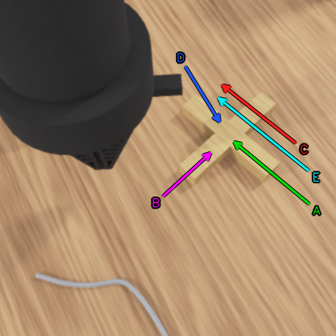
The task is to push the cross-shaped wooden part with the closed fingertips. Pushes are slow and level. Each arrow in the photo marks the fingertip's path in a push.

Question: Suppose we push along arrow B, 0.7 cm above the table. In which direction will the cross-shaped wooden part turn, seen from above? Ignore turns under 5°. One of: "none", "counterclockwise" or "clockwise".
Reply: none
